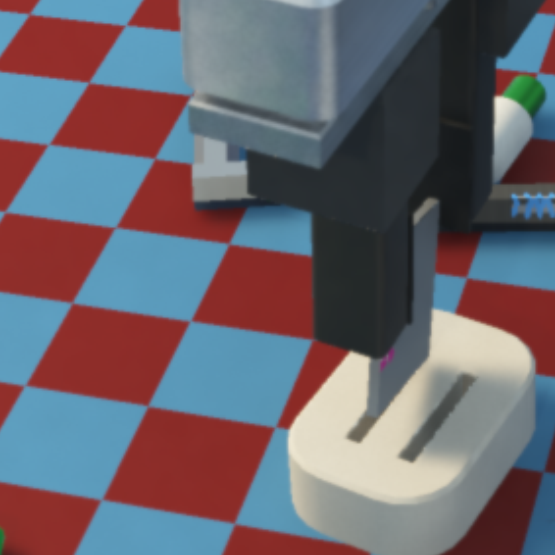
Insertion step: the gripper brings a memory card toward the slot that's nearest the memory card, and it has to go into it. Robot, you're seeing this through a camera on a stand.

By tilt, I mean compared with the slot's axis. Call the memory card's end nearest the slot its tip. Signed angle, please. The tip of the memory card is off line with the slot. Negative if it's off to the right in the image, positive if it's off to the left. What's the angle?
5°
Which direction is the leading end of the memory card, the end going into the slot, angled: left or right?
left
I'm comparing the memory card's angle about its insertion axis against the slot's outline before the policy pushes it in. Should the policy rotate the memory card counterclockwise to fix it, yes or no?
No.
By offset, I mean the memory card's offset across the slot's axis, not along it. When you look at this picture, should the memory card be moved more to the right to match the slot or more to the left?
left
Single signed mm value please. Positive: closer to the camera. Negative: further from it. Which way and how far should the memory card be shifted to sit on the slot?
-2
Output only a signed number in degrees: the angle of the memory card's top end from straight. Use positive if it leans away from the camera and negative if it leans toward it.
10
